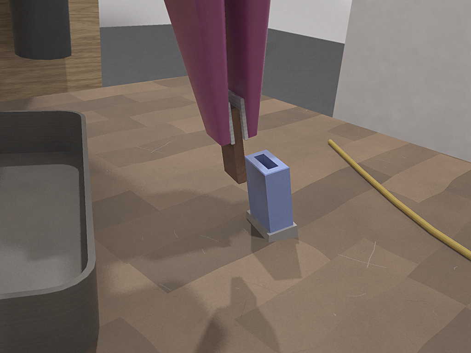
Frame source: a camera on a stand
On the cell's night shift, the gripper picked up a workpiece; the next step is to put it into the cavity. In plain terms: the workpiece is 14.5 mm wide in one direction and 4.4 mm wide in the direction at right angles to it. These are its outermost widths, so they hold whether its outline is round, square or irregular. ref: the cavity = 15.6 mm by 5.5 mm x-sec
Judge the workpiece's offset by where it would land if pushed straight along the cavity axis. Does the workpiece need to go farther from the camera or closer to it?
Farther from the camera, by 17.3 mm.
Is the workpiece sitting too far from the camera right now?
No
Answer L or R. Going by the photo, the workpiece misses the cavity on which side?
L
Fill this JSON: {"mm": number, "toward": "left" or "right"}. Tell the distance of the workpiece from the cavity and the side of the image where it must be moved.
{"mm": 14.5, "toward": "right"}
